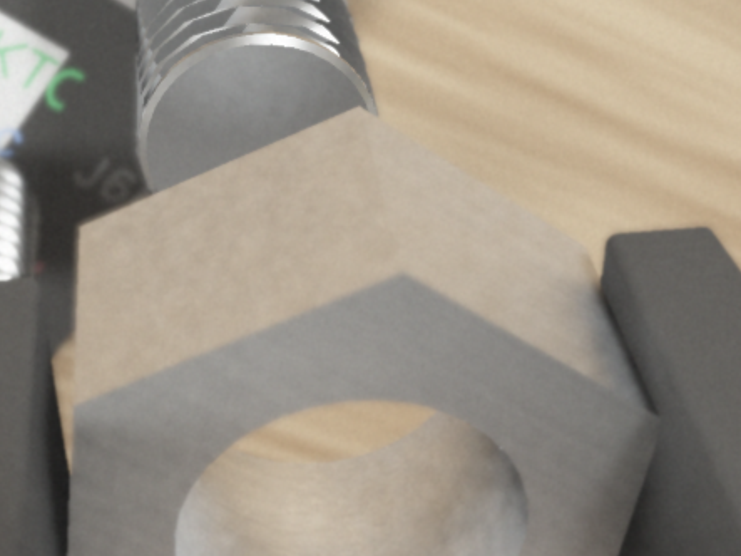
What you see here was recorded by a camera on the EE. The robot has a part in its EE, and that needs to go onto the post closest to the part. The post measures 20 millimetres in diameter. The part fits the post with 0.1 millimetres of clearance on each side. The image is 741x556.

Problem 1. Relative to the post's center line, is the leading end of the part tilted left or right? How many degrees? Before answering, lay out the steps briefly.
Leading end at [319, 350]
10 mm back along its center line: [337, 452]
If it were straight, that would be at [337, 452]
The difference has a component of 0.3 px right
At about 16.47 px/mm, that's 0.3 / 16.47 = 0.0 mm
Its back end leans asin(0.0 / 10) = 0° that way
Final answer: 0°
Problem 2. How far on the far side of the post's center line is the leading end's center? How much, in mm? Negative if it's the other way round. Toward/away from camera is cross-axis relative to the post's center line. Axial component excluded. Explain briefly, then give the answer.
Leading end at [319, 350], post at [260, 147]
Gap along the axis ≈ 25.3 mm
Pushed straight on, it lands at [285, 153]
Its miss has a component of 10.1 px away from the camera
Scale that way ≈ 10.79 px/mm
Offset = 10.1 / 10.79 = 0.9 mm
Final answer: 0.9
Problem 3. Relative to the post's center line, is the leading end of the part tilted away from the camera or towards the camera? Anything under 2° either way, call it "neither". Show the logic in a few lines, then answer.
If it were straight, the part would be seen about 39° from end-on
It's seen about 39° from end-on
Its back end leans 39 - 39 = 0°
Final answer: neither
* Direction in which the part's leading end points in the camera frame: [-0.08, -0.59, 0.80]
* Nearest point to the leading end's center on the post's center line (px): [289, 343]
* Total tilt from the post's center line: 0°
